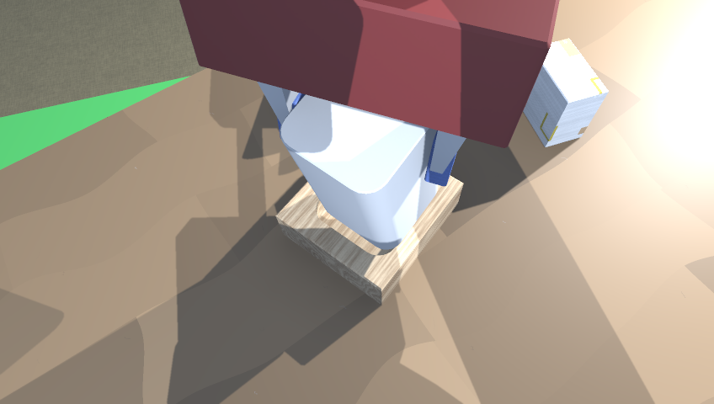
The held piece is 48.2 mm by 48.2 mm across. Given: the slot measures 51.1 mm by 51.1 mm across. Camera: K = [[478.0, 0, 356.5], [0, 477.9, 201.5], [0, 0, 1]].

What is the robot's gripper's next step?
Swing the held piece's tail end 5.7° right and 8.6° away from the camera, pivoting on its bottom. Move the held piece 4.1 mm left and 2.9 mm away from the camera. Then push it straight in.
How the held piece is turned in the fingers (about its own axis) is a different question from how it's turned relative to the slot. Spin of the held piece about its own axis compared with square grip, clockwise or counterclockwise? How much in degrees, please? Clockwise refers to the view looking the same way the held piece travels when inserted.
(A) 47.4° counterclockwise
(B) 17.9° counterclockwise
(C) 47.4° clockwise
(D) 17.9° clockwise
D
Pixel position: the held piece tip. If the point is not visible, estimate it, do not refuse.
(380, 194)
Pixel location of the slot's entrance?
(372, 202)
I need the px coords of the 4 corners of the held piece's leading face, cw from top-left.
(371, 139), (442, 183), (390, 255), (318, 205)
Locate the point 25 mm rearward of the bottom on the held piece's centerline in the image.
(374, 176)
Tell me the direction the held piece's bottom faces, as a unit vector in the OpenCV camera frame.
[0.15, 0.34, 0.93]
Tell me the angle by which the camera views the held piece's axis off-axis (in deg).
21.6°
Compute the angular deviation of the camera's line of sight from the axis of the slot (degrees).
28.6°
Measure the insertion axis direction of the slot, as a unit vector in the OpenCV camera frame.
[0.05, 0.48, 0.88]
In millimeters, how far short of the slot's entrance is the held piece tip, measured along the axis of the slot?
13.9 mm
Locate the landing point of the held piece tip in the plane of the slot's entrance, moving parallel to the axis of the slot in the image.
(380, 207)
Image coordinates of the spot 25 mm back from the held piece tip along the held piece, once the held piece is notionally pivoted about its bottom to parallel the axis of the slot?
(379, 169)
